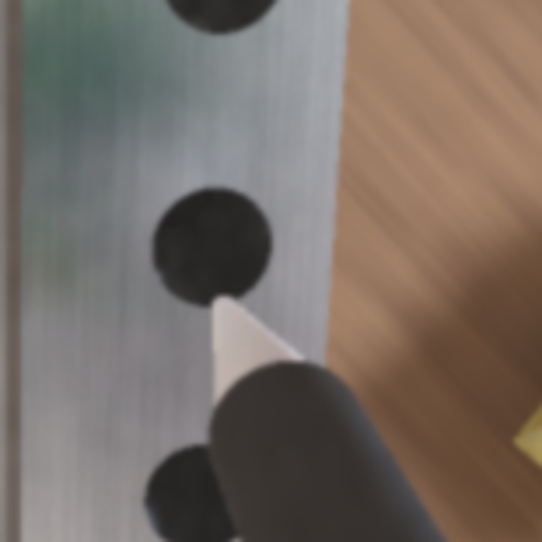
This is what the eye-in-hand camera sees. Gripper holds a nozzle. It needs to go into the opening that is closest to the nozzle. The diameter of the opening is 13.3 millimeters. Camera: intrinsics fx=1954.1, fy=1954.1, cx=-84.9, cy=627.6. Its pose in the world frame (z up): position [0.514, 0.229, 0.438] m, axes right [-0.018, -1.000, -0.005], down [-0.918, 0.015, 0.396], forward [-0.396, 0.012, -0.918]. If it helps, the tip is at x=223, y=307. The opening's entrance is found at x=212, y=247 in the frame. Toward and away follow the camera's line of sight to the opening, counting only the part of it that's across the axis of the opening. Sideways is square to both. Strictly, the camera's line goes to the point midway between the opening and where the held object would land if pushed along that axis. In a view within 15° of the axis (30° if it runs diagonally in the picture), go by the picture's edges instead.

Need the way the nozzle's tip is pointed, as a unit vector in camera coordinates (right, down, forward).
[0.02, -0.40, 0.92]

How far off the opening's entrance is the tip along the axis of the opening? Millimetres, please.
Hard to tell from nearly end-on: probably 7 to 30 mm. A look from the side would settle it.

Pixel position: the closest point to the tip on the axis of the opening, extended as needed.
x=227, y=273

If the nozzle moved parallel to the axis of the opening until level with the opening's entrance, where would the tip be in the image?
x=208, y=280

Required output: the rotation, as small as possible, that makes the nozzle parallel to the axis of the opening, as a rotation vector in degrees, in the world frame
[1, 0, 0]

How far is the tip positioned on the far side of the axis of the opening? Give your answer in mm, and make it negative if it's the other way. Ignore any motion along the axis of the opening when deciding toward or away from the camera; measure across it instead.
2.9

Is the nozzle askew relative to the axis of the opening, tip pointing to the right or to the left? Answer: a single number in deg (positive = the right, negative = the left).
1.0

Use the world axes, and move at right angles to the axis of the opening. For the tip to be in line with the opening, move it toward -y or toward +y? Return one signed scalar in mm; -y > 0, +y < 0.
0.3

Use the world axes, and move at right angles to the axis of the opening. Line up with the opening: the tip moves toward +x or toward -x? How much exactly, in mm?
+x, 3.6 mm

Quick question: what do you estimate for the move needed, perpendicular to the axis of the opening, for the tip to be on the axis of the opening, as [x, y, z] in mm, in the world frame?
[3.6, -0.3, 0.0]

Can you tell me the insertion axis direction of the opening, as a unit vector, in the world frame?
[0.00, 0.00, -1.00]
